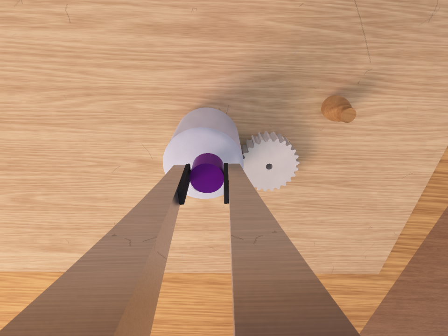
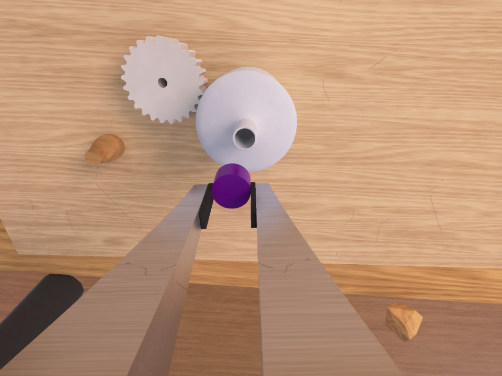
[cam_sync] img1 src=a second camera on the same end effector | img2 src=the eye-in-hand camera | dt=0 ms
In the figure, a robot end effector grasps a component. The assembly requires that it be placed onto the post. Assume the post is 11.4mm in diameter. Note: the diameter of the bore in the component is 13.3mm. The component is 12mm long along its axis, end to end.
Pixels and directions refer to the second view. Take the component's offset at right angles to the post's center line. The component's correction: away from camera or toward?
Toward the camera.

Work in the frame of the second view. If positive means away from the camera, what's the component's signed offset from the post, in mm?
+17 mm

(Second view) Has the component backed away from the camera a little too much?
Yes

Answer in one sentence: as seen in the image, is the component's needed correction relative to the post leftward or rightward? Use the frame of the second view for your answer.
Its needed correction is rightward.
